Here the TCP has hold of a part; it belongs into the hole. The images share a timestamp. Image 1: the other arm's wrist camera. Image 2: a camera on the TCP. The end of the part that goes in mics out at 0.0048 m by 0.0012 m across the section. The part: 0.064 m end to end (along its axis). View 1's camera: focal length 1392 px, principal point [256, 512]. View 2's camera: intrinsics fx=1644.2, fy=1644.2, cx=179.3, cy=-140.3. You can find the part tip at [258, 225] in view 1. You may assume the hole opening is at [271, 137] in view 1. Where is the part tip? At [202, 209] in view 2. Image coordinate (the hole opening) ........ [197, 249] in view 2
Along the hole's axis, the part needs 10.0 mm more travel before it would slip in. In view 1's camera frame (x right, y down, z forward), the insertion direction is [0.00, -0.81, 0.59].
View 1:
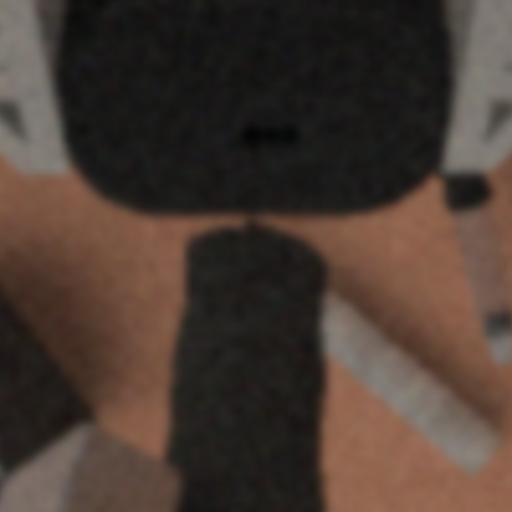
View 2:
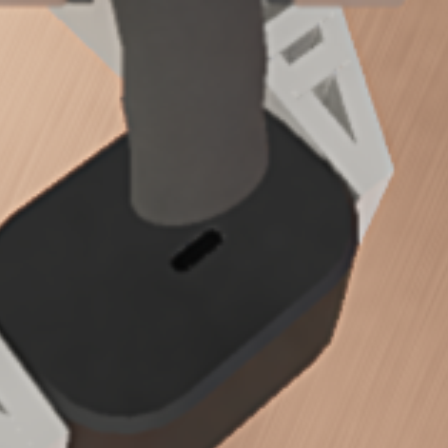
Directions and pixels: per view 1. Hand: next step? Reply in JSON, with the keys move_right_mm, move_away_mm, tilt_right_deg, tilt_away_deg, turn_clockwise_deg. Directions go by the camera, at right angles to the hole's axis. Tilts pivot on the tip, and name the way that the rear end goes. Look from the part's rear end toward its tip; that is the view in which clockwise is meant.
{"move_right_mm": 1.2, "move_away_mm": -1.1, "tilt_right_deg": 2, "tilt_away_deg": 5, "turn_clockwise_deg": -11}
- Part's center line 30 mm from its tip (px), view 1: [242, 488]
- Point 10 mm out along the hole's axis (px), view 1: [272, 215]
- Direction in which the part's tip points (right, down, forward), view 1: [0.04, -0.76, 0.65]
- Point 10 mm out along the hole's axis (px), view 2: [203, 191]
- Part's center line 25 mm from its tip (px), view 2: [192, 23]
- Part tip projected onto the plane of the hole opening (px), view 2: [195, 266]
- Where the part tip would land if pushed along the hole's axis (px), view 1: [258, 147]
